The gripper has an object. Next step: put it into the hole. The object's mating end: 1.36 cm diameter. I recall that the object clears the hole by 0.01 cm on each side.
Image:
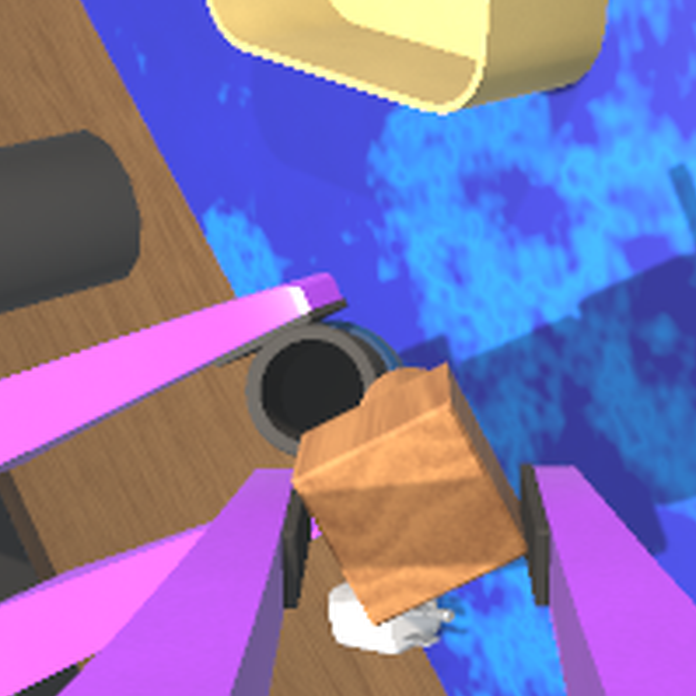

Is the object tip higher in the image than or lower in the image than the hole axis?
lower
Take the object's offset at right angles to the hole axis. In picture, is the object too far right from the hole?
Yes
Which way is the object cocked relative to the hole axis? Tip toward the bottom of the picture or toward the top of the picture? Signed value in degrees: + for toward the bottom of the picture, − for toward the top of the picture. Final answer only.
-14
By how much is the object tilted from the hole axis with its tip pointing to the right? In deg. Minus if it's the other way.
-5
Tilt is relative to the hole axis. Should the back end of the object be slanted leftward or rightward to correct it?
It should be slanted leftward.
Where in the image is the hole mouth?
(311, 391)
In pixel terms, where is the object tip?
(411, 415)
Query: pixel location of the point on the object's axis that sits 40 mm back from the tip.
(411, 511)
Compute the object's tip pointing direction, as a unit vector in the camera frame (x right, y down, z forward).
[0.00, -0.29, 0.96]
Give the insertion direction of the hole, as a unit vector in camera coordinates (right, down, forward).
[0.09, -0.04, 1.00]
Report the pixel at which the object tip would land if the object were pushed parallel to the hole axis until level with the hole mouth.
(413, 415)
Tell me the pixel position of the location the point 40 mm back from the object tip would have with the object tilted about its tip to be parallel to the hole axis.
(378, 416)
